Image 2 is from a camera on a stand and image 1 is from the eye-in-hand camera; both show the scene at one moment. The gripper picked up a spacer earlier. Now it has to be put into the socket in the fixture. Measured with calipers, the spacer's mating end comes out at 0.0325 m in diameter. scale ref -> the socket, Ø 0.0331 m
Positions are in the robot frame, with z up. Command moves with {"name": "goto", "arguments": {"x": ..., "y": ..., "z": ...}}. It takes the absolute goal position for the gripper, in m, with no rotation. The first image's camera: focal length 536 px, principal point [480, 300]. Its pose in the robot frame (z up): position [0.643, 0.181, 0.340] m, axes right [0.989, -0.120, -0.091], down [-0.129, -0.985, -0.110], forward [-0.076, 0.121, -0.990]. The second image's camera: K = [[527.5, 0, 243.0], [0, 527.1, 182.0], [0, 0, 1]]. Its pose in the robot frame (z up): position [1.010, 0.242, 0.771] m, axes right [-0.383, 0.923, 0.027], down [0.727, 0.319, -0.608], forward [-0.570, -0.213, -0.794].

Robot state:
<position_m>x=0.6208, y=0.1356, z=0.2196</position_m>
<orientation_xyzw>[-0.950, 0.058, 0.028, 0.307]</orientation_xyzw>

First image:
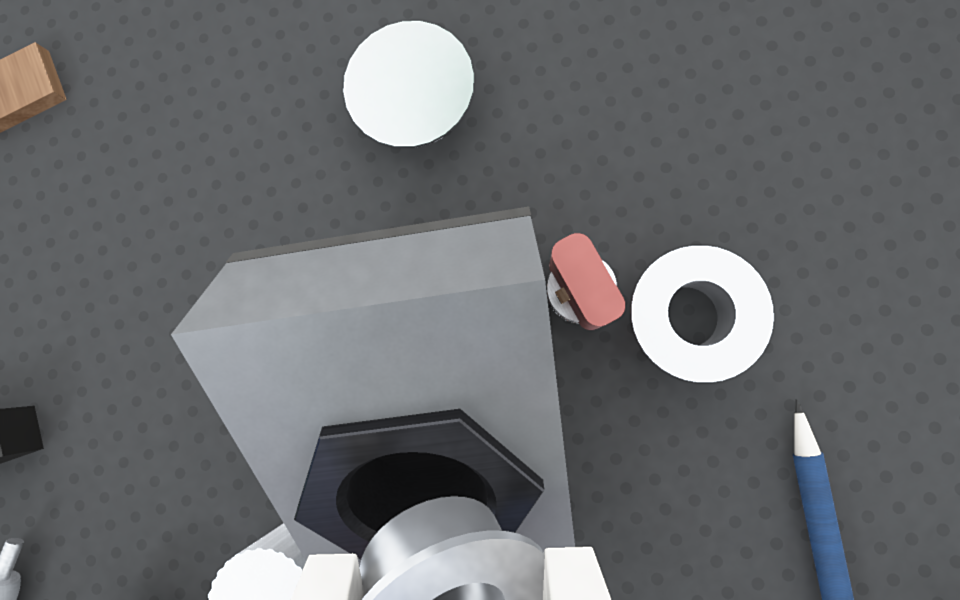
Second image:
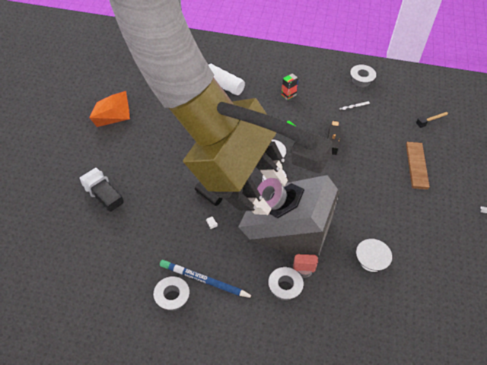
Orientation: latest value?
[-0.950, 0.058, 0.028, 0.307]
